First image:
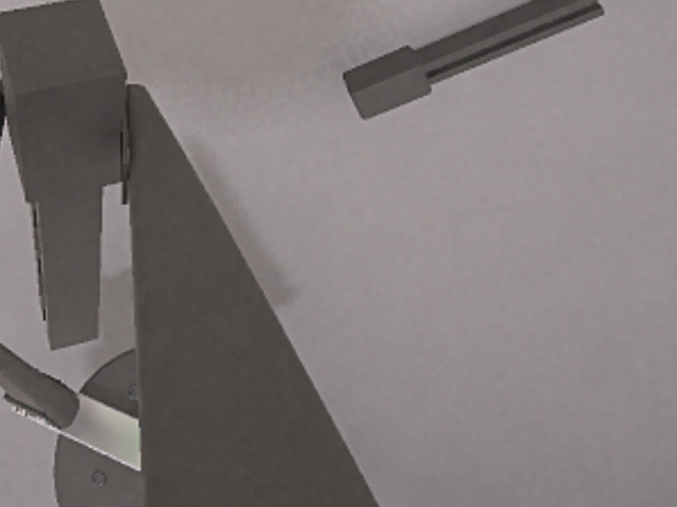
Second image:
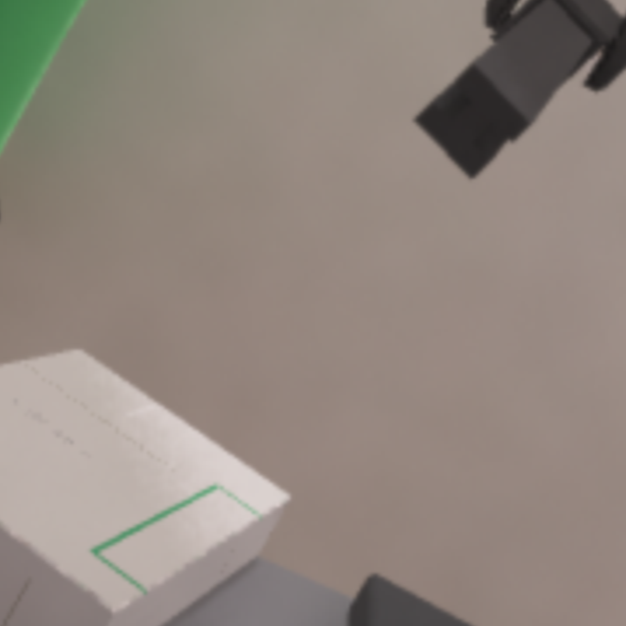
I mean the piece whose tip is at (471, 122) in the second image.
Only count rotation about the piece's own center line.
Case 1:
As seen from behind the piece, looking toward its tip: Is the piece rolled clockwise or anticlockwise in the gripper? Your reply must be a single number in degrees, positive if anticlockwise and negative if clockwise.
16
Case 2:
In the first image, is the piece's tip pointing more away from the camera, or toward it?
away
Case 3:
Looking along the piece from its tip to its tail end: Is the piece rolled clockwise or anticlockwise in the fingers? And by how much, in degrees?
16° clockwise
